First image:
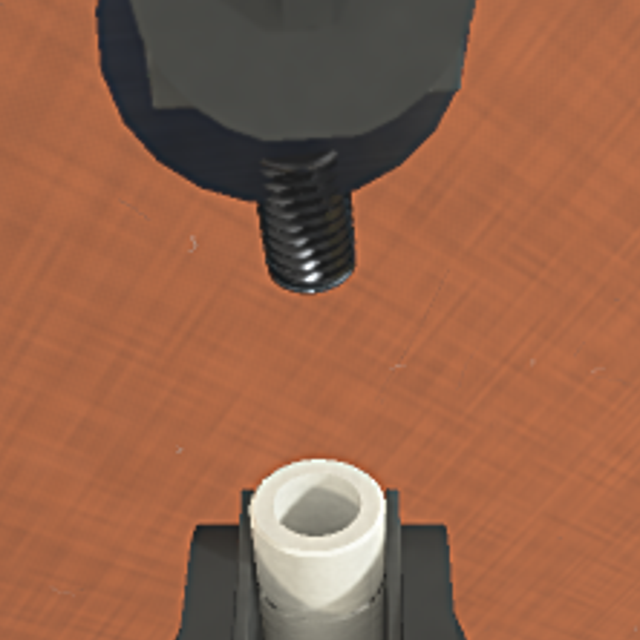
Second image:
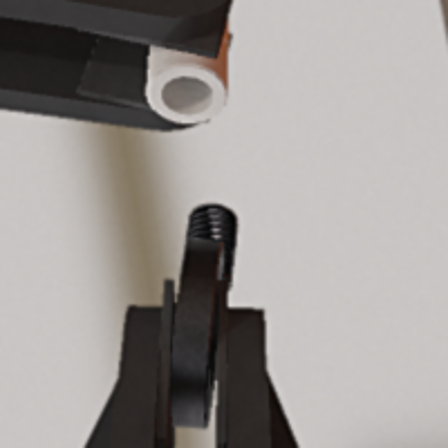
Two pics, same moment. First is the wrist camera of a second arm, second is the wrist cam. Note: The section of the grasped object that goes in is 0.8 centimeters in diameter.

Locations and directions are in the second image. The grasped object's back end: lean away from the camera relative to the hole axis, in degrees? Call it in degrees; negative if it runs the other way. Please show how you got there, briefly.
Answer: Tip at (214, 218)
30 mm back along its center line: (192, 386)
If it were straight, that would be at (209, 393)
The difference has a component of 5.9 px towards the camera
At about 3.39 px/mm, that's 5.9 / 3.39 = 1.7 mm
Its back end leans asin(1.7 / 30) = 3° that way, so its tip points away from the camera
Final answer: -3
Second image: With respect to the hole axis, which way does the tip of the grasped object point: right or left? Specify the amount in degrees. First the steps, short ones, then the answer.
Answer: Tip at (214, 218)
30 mm back along its center line: (192, 386)
If it were straight, that would be at (209, 393)
The difference has a component of 17.7 px left
At about 7.37 px/mm, that's 17.7 / 7.37 = 2.4 mm
Its back end leans asin(2.4 / 30) = 5° that way, so its tip points right
Final answer: 5 degrees right
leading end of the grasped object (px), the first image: (312, 265)
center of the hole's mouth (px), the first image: (317, 504)
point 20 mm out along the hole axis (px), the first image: (308, 345)
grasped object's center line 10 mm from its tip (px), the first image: (300, 167)
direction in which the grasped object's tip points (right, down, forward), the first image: [0.07, 0.59, 0.81]
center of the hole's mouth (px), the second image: (187, 96)
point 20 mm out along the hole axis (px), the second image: (183, 190)
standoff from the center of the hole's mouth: 24.8 mm
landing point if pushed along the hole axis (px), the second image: (216, 100)
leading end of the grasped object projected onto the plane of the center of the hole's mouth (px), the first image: (321, 469)
